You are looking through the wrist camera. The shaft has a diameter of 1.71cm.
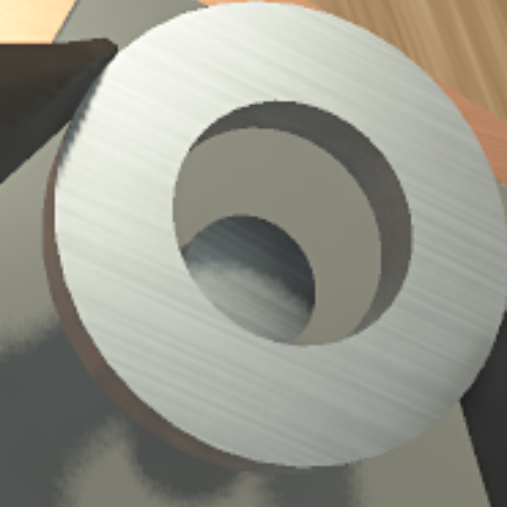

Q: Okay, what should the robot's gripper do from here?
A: Swing the gripped collar's back end 4 degrees right, pivoting on its leading end. Then push it straight on.
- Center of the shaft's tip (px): (250, 283)
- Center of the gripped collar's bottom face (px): (271, 240)
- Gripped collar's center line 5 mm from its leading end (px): (287, 227)
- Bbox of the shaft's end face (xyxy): [182, 215, 315, 354]
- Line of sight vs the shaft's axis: 28 degrees
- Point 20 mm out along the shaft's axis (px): (324, 231)
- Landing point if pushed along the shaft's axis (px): (229, 272)
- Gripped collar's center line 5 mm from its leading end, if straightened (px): (290, 226)
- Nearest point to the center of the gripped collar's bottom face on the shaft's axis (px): (293, 253)
